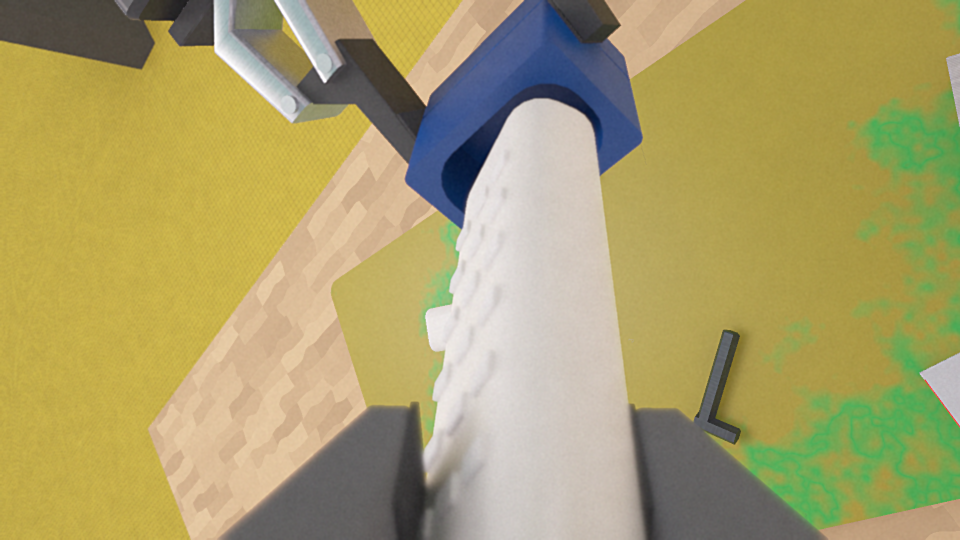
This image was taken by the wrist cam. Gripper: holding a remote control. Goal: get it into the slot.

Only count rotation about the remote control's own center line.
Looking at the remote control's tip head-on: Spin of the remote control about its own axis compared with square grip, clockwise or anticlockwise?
Anticlockwise
